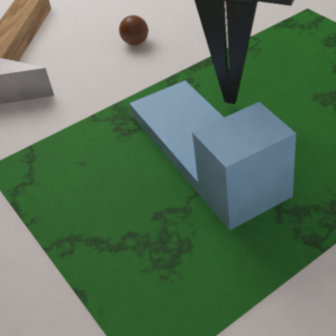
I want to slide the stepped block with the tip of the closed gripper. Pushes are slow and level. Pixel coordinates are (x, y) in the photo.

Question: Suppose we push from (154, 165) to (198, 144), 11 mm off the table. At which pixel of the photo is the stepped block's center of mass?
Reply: (222, 151)

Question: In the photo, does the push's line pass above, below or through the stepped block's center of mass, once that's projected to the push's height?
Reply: Above it

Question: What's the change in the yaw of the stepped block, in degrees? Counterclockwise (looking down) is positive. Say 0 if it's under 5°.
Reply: -21
